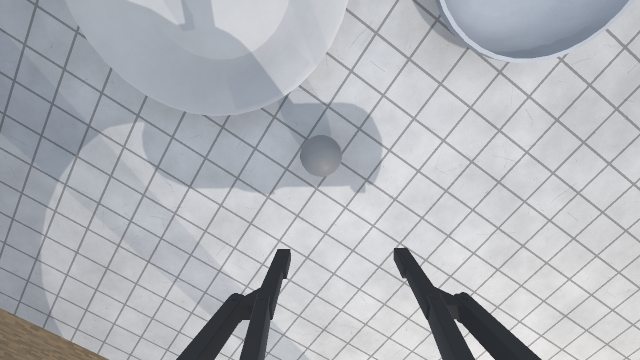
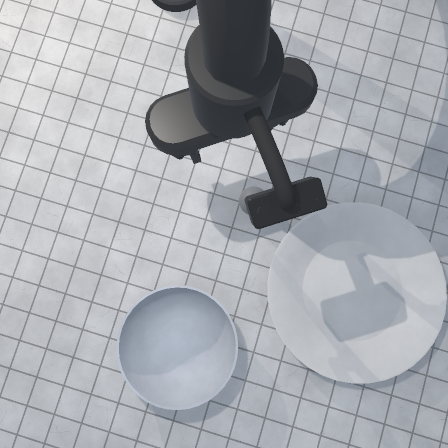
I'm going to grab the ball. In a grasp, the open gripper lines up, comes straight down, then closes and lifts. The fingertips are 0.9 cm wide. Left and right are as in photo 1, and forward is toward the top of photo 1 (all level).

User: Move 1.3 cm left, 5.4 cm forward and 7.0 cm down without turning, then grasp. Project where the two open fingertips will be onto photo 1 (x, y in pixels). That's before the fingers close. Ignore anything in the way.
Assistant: [285, 163] and [363, 161]

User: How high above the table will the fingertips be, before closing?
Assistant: 2.1 cm

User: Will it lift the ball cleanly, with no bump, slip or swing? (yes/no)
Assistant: yes

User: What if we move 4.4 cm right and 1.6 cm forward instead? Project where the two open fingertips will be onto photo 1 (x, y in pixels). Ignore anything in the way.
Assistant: [351, 235] and [458, 234]

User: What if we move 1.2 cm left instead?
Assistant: [274, 253] and [376, 253]

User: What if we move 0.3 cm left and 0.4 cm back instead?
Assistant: [286, 258] and [388, 258]
